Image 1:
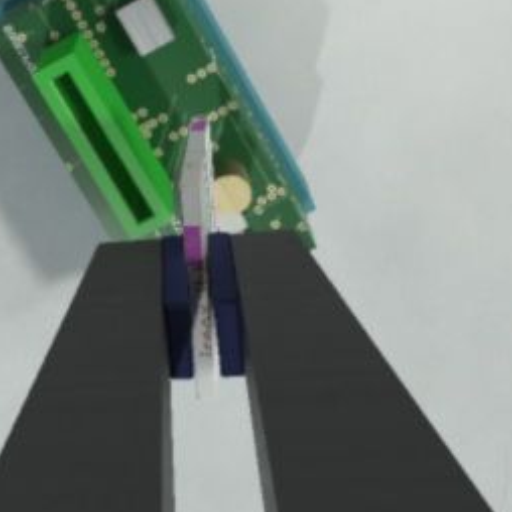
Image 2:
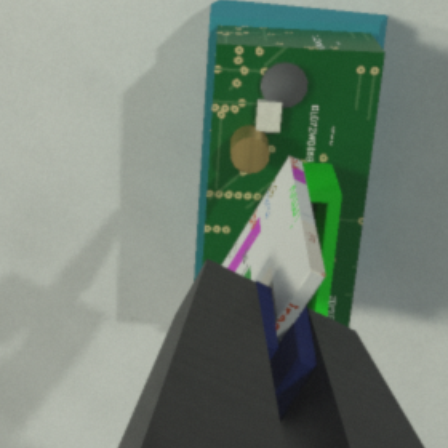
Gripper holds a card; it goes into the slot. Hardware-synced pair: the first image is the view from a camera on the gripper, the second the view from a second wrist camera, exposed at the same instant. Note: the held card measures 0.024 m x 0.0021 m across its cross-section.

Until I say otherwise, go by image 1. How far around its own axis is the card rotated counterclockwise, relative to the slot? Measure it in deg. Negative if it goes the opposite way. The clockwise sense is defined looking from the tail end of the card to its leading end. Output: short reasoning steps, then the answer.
Across its leading end, its midline runs from (199, 201) to (215, 201)
Matched to the slot, that would run from (200, 204) to (214, 198)
So it's rolled about 24° clockwise
Answer: -24
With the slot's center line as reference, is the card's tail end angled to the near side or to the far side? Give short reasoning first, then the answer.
Leading end at (207, 201)
30 mm back along its center line: (198, 289)
If it were straight, that would be at (217, 309)
The difference has a component of 18.4 px to the near side
At about 8.29 px/mm, that's 18.4 / 8.29 = 2.2 mm
Its tail end leans asin(2.2 / 30) = 4° that way, so its leading end points to the far side
Answer: near side
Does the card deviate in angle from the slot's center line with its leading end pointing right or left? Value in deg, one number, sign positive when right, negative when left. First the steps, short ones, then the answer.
Leading end at (207, 201)
30 mm back along its center line: (198, 289)
If it were straight, that would be at (217, 309)
The difference has a component of 19.6 px left
At about 9.33 px/mm, that's 19.6 / 9.33 = 2.1 mm
Its tail end leans asin(2.1 / 30) = 4° that way, so its leading end points right
Answer: 4
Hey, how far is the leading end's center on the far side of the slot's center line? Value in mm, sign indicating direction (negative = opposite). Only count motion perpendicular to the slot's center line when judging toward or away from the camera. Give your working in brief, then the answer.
Image 1: leading end at (207, 201), slot at (103, 149)
Image 2: leading end at (256, 220), slot at (311, 271)
Let g be the gap along the axis, d the offset away from image 1's camera, and s the offset to the right in image 1
s ≈ 14.6 mm
In image 1 it looks 4.6 mm out along the axis: 0.35 g + 0.93 d - 0.13 s = 4.6
In image 2 it looks -9.2 mm out along the axis: 0.45 g - 0.61 d - 0.65 s = -9.2
Solving: g = 6.7 mm, d = 4.5 mm
Answer: 4.5
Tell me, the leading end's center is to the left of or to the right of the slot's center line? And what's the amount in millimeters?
right, 14.6 mm
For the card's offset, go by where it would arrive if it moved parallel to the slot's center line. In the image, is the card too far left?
No
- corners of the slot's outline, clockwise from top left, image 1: (50, 81), (67, 71), (154, 215), (137, 223)
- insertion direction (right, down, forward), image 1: [0.10, -0.30, 0.95]
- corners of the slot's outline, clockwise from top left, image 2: (310, 202), (328, 203), (312, 337), (296, 336)
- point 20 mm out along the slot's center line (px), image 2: (324, 333)
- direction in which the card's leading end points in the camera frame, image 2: [0.07, -0.44, 0.90]
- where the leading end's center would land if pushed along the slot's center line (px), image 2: (255, 204)
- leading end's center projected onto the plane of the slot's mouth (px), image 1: (205, 183)
